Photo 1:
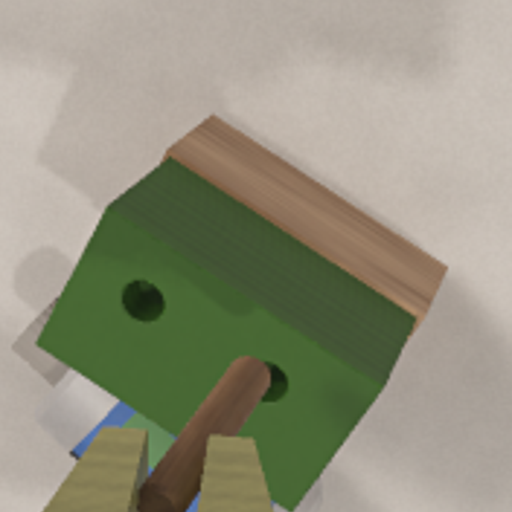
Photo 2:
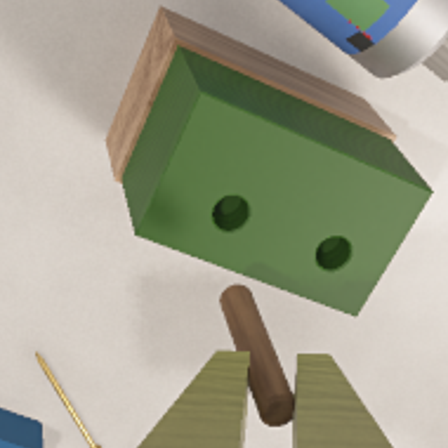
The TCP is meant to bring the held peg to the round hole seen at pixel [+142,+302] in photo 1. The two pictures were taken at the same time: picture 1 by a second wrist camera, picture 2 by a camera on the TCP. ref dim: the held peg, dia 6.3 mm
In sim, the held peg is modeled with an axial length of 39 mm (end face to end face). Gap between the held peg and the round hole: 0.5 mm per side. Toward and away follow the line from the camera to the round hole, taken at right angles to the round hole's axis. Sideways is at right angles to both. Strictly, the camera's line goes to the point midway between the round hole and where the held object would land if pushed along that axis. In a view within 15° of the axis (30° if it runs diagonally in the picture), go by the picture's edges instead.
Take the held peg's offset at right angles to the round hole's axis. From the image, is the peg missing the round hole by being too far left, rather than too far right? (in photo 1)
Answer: No
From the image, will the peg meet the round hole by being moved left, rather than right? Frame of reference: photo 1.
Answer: Yes
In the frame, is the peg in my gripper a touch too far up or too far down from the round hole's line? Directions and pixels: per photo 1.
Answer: down
